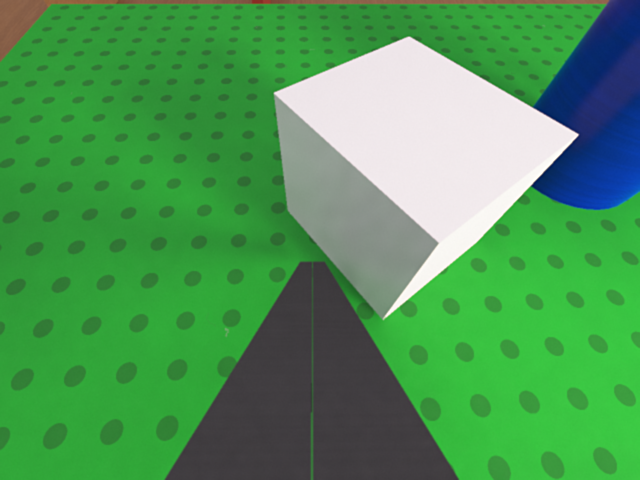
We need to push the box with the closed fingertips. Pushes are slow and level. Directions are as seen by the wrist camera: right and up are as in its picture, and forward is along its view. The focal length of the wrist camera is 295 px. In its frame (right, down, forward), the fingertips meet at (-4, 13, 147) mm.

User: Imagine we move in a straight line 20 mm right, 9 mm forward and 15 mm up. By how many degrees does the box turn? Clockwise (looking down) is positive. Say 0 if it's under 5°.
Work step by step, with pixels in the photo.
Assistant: The push goes from (312, 266) to (349, 237).
In the photo, it goes mostly right.
The center of mass is at (395, 182). Projected to the push's height, it's at (384, 212).
The push's line passes through the center of mass.
Pushing right, through the center of mass, slides it with almost no turn.
Answer: 0

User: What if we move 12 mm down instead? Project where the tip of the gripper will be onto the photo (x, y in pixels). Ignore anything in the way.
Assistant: (312, 290)

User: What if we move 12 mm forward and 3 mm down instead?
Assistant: (312, 269)

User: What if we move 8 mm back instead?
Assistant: (311, 268)
